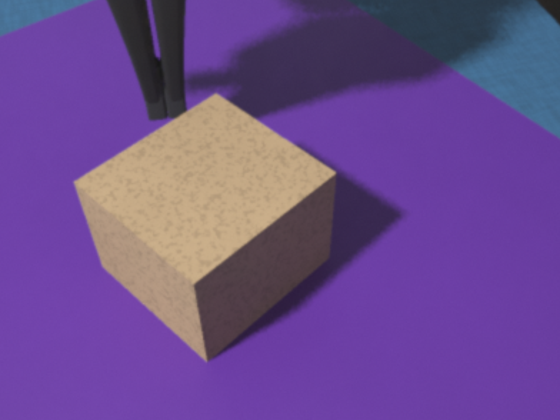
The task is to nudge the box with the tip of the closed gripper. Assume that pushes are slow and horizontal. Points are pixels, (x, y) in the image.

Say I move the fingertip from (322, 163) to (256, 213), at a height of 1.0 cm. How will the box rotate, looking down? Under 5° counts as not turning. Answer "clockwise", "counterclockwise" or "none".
none
